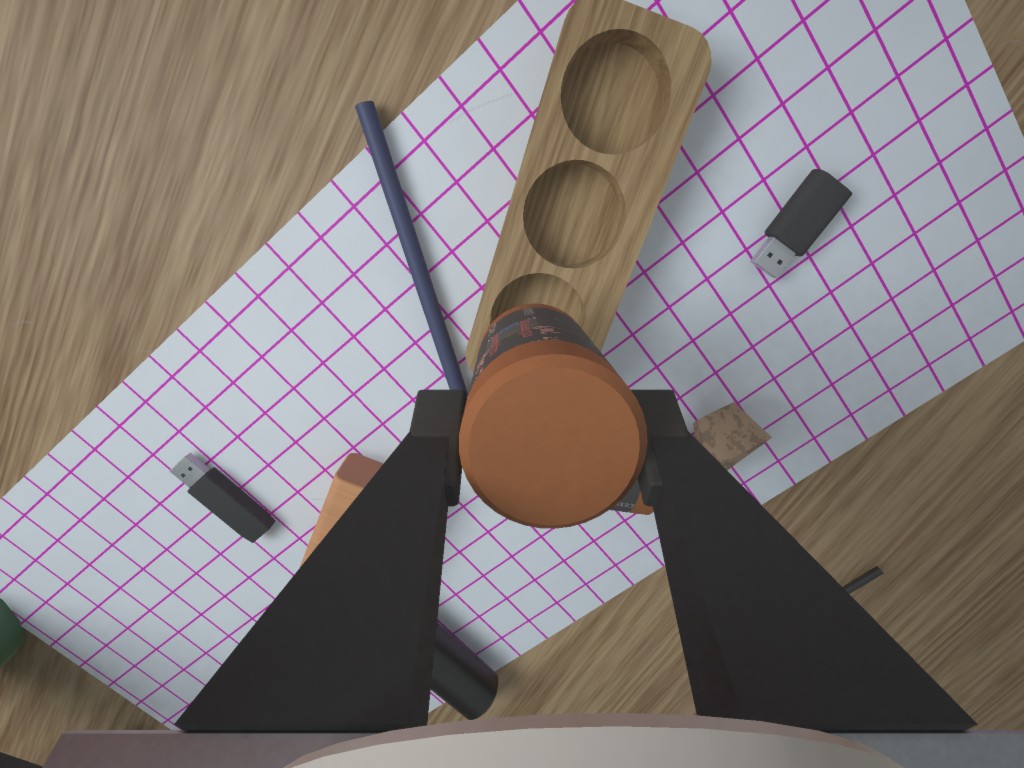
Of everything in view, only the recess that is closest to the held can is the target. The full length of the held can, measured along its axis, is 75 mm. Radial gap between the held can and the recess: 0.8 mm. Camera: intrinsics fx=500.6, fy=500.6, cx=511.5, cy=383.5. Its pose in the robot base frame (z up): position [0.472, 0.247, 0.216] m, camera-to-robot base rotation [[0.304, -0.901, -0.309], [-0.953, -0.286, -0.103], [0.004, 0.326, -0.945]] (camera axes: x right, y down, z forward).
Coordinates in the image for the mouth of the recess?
(538, 321)

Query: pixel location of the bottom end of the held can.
(533, 357)

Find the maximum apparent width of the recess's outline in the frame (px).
96 px

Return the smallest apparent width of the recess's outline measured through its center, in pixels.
94 px

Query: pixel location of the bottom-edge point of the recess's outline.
(537, 367)

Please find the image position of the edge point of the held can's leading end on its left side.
(484, 357)

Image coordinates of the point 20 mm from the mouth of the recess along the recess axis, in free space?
(541, 333)

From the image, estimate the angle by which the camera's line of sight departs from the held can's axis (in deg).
14°

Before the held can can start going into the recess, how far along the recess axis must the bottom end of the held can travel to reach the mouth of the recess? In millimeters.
Can't tell exactly from nearly end-on: about 20 to 41 mm. A side view would help.

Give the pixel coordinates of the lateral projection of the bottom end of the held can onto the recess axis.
(543, 343)

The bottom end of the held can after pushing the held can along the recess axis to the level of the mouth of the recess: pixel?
(529, 333)

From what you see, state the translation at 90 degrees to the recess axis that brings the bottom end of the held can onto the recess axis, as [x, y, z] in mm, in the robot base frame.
[5.5, -1.7, 0.0]

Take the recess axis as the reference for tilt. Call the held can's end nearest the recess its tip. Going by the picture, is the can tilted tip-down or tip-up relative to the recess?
tip-down

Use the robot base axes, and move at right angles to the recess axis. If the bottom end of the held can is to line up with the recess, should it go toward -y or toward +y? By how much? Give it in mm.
-y, 2 mm

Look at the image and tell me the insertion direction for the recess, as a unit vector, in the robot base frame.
[0.00, 0.00, -1.00]

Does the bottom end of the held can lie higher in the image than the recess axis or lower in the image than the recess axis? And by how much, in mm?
lower, 5 mm

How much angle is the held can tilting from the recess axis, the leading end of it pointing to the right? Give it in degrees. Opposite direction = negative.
0

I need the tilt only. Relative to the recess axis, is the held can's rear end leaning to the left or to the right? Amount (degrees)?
0°

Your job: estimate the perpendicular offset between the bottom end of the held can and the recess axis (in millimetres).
6 mm

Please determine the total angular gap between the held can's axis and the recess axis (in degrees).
2°
